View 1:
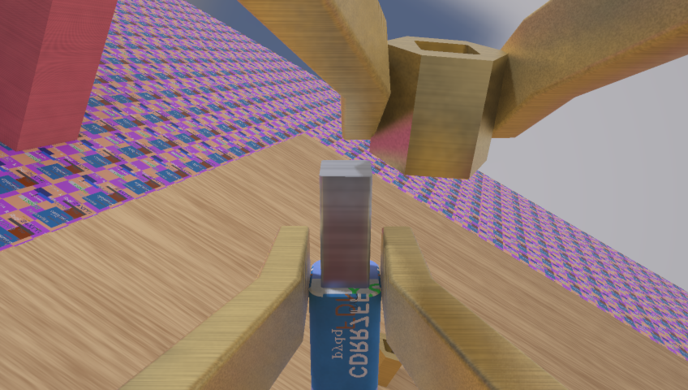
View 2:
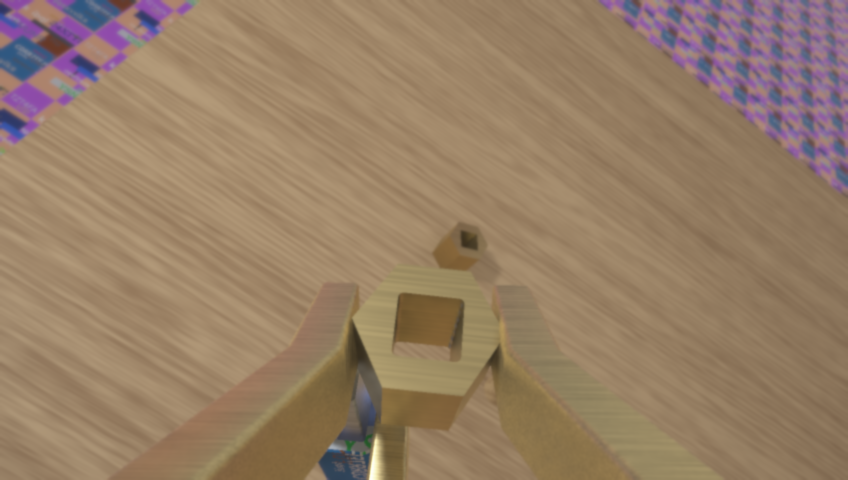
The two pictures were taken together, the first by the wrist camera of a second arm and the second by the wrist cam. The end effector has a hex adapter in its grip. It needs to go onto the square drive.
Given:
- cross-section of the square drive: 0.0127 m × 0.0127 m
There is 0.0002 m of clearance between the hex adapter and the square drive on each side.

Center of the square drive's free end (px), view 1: (345, 167)
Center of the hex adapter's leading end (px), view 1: (428, 157)
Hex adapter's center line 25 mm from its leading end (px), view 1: (444, 54)
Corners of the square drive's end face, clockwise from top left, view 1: (321, 159), (370, 160), (372, 176), (319, 176)
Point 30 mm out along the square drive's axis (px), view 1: (346, 41)
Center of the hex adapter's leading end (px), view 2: (420, 371)
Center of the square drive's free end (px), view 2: (332, 372)
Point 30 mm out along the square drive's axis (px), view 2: (313, 310)
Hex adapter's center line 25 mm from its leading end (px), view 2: (428, 329)
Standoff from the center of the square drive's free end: 2.6 mm
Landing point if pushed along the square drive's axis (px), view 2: (420, 375)
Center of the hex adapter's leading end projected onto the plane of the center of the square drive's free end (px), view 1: (427, 166)
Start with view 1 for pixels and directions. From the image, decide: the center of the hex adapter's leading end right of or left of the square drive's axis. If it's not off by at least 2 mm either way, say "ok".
Right
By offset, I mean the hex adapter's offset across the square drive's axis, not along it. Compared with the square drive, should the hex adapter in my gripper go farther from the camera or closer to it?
It should go closer to the camera.
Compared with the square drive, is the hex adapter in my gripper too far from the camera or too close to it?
It's too far from the camera.
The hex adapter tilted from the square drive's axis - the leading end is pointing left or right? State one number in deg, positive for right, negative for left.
-4
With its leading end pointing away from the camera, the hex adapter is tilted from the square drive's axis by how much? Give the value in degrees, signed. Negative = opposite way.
4
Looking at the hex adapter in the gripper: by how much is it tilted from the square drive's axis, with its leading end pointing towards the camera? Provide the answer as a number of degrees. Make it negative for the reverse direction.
-4
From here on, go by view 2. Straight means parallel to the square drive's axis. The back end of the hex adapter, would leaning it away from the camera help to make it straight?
Yes
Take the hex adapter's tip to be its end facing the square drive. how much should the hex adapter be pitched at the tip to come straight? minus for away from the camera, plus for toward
+5°
